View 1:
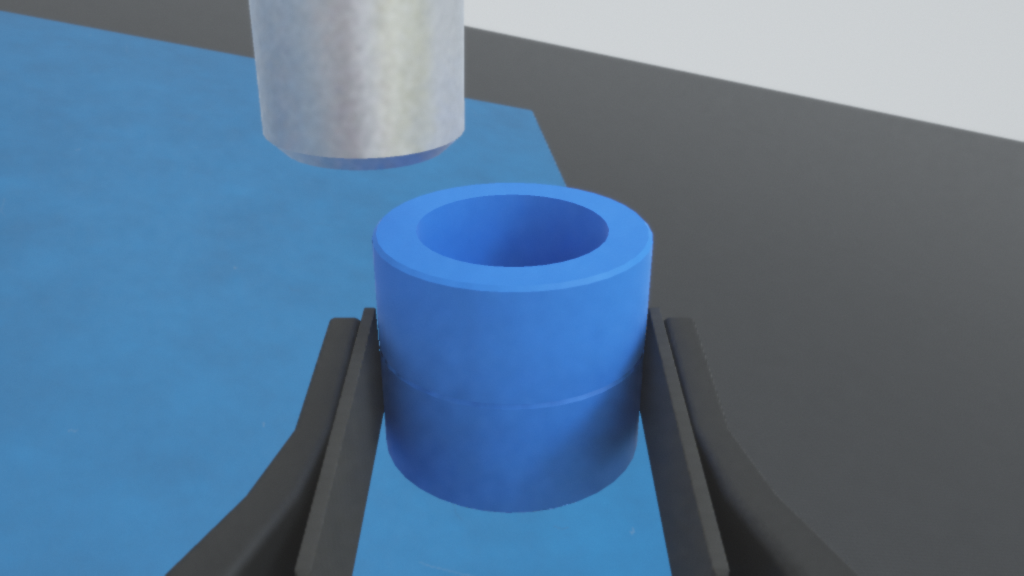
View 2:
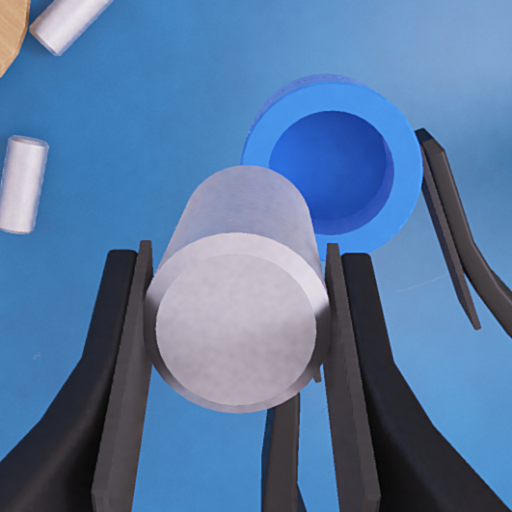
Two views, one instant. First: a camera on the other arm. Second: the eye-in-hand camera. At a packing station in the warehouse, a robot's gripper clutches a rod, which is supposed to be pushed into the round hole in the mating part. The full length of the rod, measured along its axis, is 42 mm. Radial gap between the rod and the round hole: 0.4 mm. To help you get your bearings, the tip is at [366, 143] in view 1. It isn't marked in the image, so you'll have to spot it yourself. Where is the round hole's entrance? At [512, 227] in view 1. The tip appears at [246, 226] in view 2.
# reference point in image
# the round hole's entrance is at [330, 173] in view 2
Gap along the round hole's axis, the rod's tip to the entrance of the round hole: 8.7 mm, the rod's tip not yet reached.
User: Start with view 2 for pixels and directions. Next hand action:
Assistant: Move the rod 12 mm right and 6 mm up in the image. Then push it straight in.
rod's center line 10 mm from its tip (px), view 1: [360, 30]
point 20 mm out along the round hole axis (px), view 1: [513, 12]
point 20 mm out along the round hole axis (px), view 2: [338, 199]
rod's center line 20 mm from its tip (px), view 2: [242, 265]
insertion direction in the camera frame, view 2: [0.06, -0.23, 0.97]
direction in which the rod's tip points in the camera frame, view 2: [0.03, -0.24, 0.97]
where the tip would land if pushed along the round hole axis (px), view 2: [249, 213]
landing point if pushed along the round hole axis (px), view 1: [372, 232]
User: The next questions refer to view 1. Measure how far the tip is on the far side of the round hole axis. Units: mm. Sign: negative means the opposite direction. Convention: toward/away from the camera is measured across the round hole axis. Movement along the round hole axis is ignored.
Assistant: 0
